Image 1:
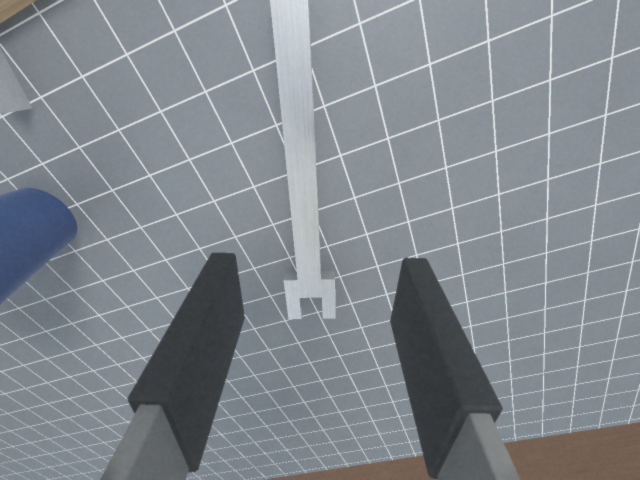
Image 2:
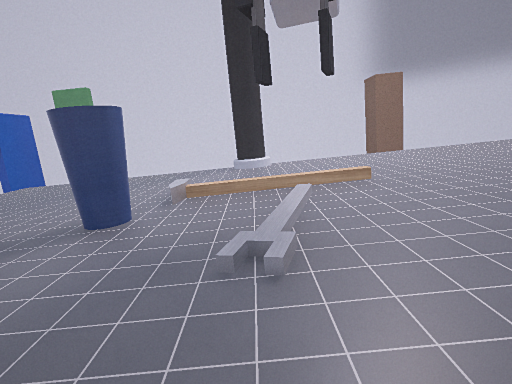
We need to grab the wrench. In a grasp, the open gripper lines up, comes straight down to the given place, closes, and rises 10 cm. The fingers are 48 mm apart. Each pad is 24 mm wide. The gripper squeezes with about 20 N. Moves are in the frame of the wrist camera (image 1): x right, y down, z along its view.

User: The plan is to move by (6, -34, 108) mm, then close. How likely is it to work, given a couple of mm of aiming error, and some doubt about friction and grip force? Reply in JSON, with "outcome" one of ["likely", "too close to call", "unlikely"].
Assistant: {"outcome": "too close to call"}
